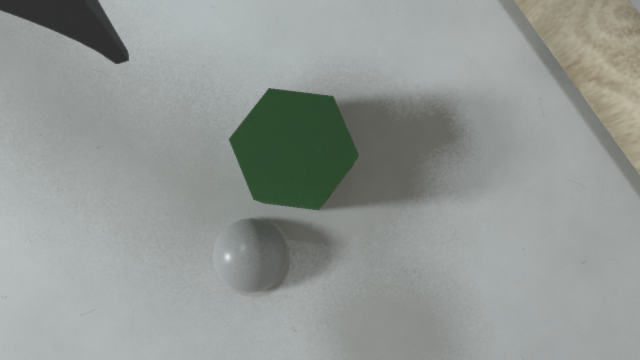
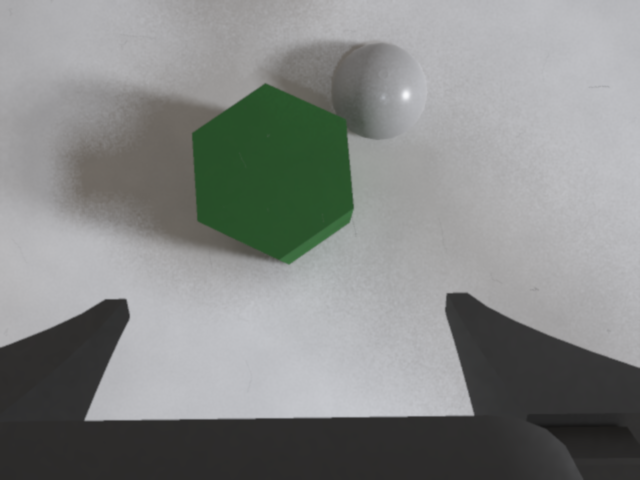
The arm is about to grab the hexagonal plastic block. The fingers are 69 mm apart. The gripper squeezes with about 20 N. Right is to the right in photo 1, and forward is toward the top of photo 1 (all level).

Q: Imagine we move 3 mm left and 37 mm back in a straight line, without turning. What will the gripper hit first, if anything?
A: Nothing
